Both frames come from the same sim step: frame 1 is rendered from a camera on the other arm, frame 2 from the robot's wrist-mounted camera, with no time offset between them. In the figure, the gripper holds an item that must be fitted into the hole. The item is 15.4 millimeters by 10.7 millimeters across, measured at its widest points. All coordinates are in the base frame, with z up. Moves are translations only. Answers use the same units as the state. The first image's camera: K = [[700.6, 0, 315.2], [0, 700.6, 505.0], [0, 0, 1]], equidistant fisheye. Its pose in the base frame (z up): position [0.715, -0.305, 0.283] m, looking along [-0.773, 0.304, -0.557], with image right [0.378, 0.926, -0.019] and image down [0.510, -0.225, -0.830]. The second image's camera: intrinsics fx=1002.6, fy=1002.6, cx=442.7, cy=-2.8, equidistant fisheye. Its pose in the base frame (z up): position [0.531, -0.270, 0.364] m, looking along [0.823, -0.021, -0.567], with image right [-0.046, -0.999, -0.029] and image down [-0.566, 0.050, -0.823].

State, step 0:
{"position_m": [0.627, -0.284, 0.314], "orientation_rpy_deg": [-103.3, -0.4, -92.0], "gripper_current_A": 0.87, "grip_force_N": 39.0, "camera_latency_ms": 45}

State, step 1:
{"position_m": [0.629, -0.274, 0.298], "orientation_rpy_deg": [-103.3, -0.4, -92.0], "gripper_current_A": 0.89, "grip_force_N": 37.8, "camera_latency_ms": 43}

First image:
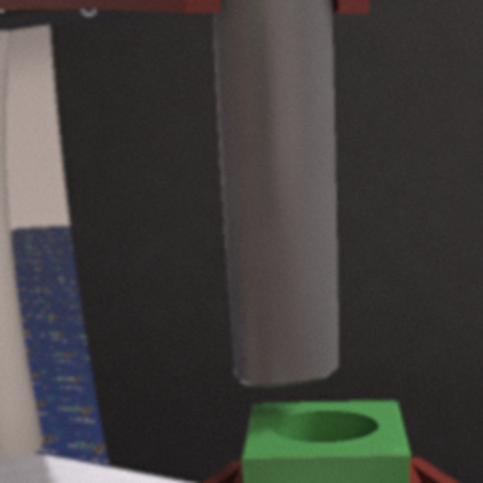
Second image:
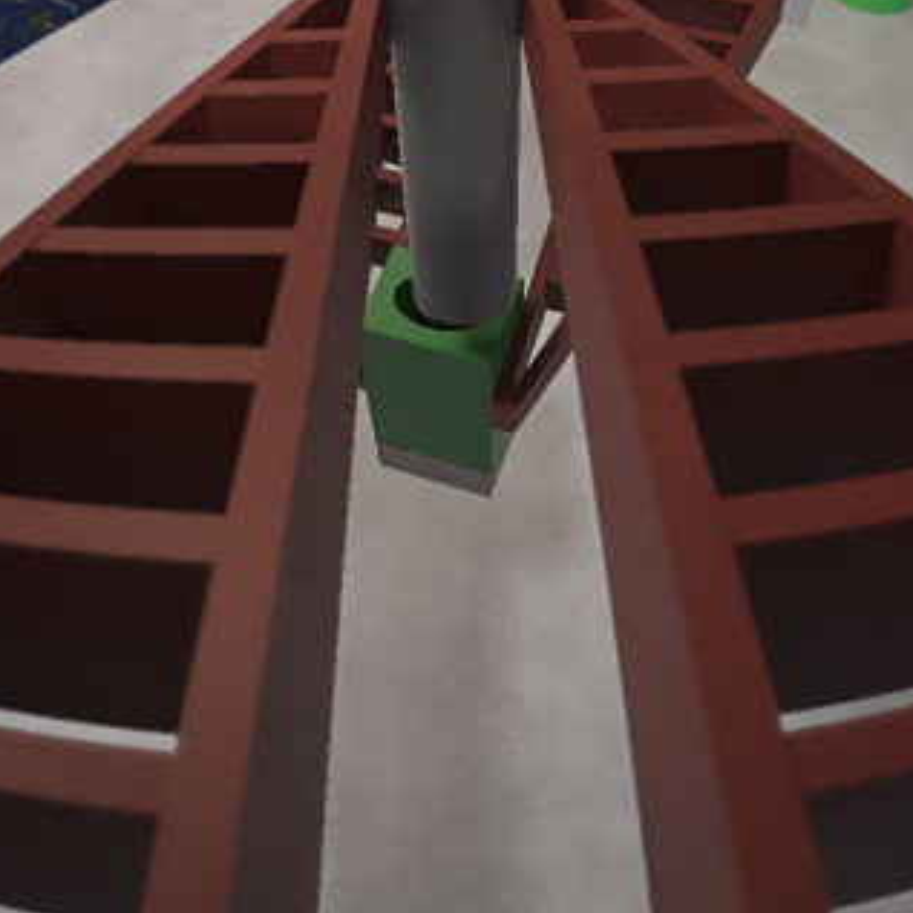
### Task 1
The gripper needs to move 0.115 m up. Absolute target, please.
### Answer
[0.629, -0.274, 0.413]

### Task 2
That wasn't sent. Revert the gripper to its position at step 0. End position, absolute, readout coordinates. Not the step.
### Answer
[0.627, -0.284, 0.314]

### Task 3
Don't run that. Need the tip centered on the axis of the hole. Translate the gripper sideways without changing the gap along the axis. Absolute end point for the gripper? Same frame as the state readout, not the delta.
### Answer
[0.634, -0.270, 0.298]
